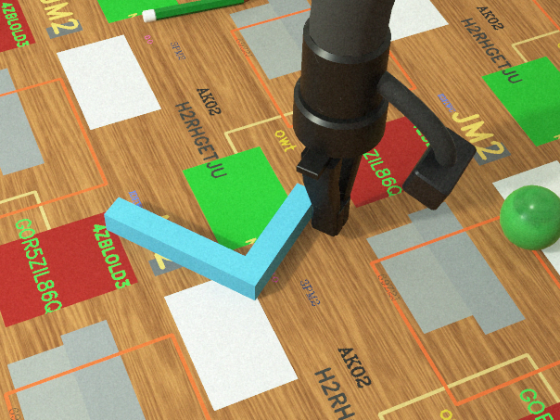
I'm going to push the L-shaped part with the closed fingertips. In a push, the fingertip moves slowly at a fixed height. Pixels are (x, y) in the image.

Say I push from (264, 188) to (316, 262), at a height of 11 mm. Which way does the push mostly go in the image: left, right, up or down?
down

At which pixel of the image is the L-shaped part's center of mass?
(222, 241)

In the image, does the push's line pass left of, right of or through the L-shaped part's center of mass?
Right of it

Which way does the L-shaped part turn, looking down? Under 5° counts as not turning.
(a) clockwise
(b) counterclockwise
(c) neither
a
